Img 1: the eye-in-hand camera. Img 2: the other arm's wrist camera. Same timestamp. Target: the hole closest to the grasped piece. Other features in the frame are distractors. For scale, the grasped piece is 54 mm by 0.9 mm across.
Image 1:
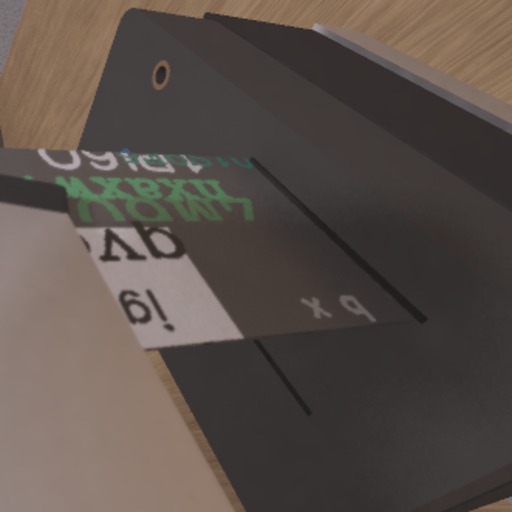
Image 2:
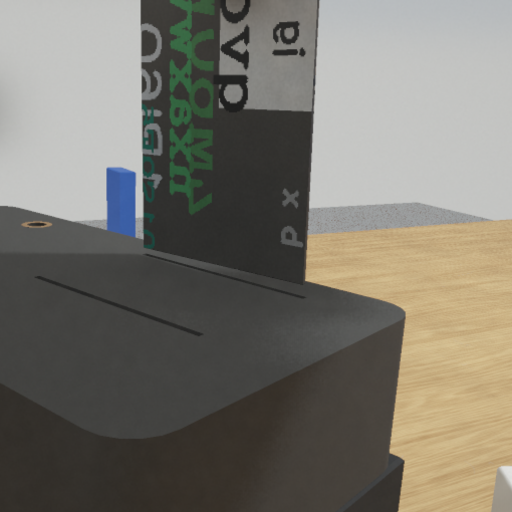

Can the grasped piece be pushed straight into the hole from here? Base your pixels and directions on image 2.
Yes. It's lined up and straight, so guide it straight in.
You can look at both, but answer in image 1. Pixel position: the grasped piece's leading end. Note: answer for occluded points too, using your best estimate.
(313, 226)
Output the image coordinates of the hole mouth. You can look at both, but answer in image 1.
(322, 225)
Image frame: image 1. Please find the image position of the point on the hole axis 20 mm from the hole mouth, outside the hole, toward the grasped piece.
(254, 227)
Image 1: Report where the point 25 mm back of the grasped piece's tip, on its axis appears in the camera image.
(223, 227)
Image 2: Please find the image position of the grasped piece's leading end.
(216, 264)
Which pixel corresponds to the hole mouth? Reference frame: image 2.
(216, 273)
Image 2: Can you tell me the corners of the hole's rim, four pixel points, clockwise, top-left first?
(143, 254), (147, 253), (304, 296), (300, 298)
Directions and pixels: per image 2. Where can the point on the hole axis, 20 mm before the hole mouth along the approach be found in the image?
(219, 197)
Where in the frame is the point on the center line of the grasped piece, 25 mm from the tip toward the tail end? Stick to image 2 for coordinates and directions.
(218, 166)
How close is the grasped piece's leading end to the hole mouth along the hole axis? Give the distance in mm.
2.5 mm
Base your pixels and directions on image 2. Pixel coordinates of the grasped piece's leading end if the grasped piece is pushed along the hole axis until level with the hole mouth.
(216, 273)
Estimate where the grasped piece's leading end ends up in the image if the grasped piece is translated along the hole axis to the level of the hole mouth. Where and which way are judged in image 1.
(321, 225)
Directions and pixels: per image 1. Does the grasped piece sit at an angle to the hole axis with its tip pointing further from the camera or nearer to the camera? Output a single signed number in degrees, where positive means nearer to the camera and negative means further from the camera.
1
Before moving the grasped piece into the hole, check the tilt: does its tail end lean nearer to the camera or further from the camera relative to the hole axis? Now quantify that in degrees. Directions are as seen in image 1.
further, 1°
